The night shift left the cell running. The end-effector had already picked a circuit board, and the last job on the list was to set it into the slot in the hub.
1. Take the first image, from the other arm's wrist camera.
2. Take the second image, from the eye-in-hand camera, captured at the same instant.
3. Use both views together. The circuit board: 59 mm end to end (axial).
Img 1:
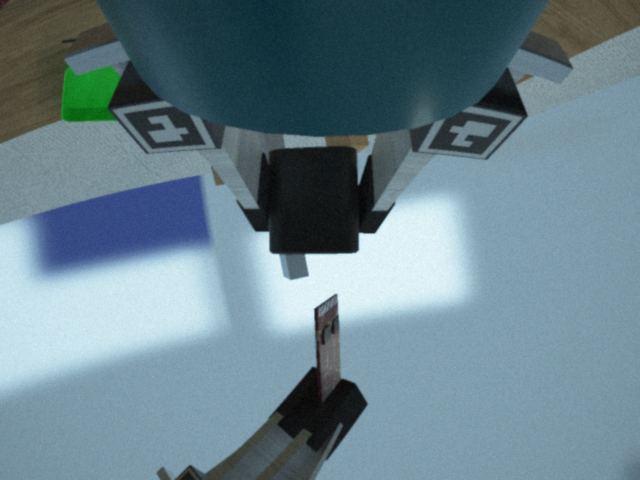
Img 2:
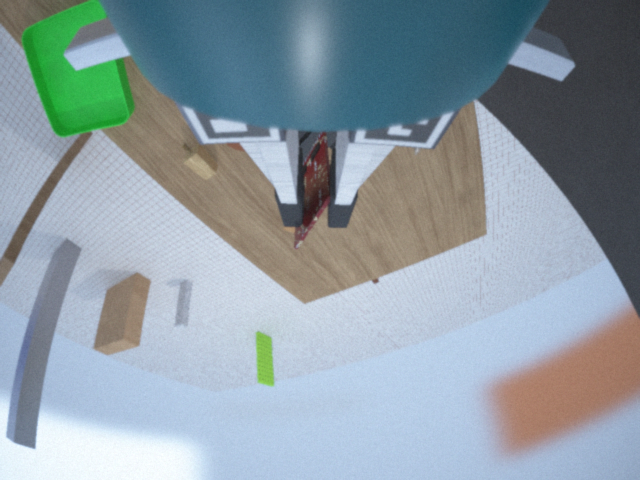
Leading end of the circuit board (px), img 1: (327, 300)

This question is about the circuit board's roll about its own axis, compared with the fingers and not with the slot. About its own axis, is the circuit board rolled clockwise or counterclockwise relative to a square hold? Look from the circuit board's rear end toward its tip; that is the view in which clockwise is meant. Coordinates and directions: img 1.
Clockwise
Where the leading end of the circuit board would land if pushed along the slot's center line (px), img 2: (312, 135)

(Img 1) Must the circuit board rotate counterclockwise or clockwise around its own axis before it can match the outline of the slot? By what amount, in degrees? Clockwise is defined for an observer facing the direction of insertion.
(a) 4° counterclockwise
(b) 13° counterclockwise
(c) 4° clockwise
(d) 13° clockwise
d

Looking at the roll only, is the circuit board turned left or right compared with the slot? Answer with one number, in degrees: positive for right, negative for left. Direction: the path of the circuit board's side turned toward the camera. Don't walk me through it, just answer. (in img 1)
-13
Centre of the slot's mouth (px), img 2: (314, 127)
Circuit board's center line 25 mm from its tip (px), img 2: (311, 176)
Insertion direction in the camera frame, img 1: [-0.01, -1.00, -0.02]
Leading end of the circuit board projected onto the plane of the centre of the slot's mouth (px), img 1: (326, 250)
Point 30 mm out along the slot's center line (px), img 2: (313, 150)
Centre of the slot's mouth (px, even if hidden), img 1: (320, 251)

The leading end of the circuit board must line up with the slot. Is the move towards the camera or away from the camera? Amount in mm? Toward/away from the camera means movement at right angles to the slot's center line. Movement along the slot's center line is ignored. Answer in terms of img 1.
4 mm towards

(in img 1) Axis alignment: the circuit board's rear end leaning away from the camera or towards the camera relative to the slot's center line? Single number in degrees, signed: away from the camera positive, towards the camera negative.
0
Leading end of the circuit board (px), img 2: (311, 151)
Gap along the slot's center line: 21 mm
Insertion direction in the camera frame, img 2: [0.00, -0.68, 0.73]
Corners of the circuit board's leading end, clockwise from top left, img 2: (323, 128), (325, 129), (300, 172), (297, 171)
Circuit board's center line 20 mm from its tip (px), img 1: (328, 344)
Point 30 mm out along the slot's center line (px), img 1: (321, 323)

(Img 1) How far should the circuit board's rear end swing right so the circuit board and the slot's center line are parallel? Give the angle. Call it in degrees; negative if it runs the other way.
-2

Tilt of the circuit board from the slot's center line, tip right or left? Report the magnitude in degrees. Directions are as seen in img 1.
2° left

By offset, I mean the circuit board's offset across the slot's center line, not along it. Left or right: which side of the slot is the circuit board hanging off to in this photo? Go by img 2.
left
